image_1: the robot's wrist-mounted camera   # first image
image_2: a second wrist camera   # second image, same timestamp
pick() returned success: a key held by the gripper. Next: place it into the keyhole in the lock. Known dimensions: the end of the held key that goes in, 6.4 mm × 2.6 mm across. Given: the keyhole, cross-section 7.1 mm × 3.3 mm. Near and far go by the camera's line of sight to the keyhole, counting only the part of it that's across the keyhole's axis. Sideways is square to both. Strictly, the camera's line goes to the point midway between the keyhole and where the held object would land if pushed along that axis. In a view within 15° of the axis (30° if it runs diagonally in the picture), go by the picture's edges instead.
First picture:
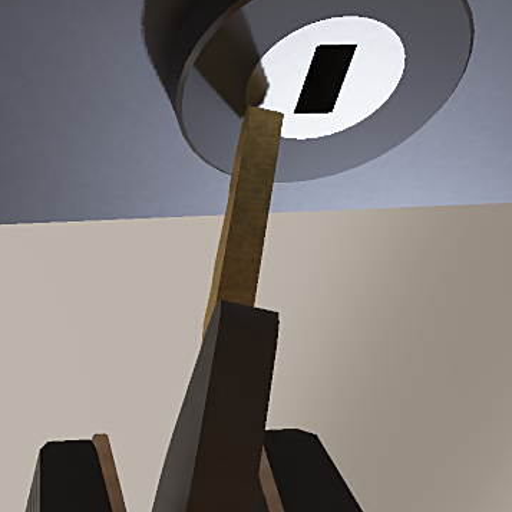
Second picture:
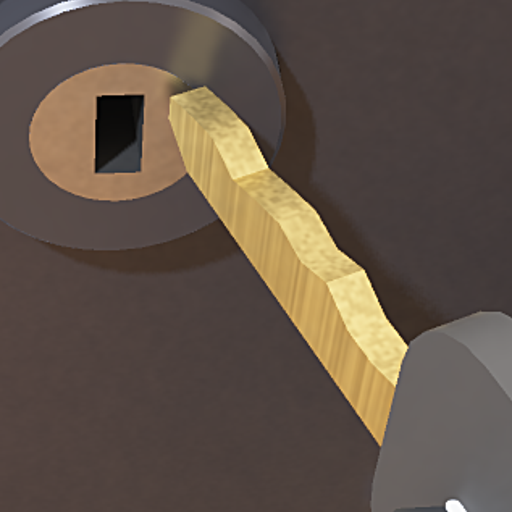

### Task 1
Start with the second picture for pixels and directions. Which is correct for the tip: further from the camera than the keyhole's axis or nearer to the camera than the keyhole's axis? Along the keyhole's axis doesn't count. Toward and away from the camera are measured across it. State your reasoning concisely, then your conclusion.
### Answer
The second picture: tip at (186, 102), keyhole at (119, 134)
The first picture: tip at (261, 117), keyhole at (324, 79)
Let g be the gap along the axis, d the offset away from the second picture's camera, and s the offset to the right in the second picture
s ≈ 4.9 mm
In the second picture it looks -1.5 mm out along the axis: 0.67 g + 0.74 d - 0.02 s = -1.5
In the first picture it looks 0.7 mm out along the axis: 0.72 g - 0.64 d - 0.27 s = 0.7
Solving: g = 0.6 mm, d = -2.5 mm
Answer: nearer
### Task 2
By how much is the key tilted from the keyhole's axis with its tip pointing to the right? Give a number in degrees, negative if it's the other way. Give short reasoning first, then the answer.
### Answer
Tip at (186, 102)
30 mm back along its center line: (418, 421)
If it were straight, that would be at (242, 450)
The difference has a component of 181.7 px to the right
At about 17.26 px/mm, that's 181.7 / 17.26 = 10.5 mm
Its back end leans asin(10.5 / 30) = 20° that way, so its tip points to the left
Answer: -20
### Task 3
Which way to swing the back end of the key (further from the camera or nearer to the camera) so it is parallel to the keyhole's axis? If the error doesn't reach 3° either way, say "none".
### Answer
nearer
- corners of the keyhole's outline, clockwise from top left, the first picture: (316, 44), (357, 43), (332, 112), (292, 114)
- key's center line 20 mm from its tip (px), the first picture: (231, 292)
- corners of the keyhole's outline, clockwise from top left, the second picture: (96, 95), (144, 93), (141, 171), (94, 173)
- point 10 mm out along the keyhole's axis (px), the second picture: (131, 237)
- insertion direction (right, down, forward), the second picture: [-0.08, -0.79, 0.60]
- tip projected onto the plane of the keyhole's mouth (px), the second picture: (185, 96)
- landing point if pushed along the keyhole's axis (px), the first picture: (259, 112)
